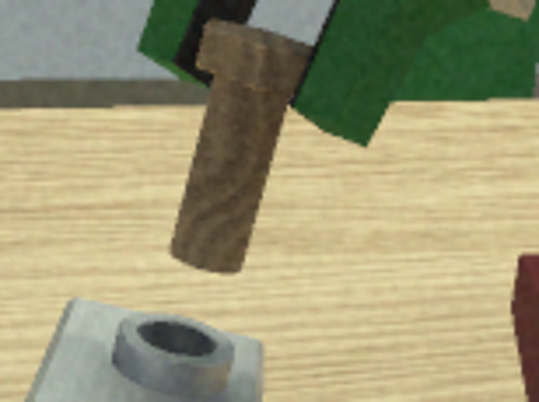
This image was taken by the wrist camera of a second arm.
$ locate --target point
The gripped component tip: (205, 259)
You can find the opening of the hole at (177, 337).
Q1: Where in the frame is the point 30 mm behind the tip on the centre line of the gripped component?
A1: (250, 93)
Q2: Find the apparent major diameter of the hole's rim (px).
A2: 78 px
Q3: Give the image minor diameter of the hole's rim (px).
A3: 31 px
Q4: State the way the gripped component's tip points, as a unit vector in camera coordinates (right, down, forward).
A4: [-0.26, 0.92, 0.29]
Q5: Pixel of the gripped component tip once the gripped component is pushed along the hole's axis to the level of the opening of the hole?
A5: (187, 333)
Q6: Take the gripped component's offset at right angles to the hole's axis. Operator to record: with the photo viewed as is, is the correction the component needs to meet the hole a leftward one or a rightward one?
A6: Leftward
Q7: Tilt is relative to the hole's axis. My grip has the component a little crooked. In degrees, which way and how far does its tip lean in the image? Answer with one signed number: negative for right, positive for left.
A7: 2°
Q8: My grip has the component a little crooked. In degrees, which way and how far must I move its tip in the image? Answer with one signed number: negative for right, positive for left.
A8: -2°
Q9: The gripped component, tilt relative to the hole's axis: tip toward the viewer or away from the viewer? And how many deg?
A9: Toward, 3 deg
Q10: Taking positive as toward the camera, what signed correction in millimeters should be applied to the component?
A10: +2.8 mm
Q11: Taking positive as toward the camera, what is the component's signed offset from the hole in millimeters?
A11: -2.8 mm
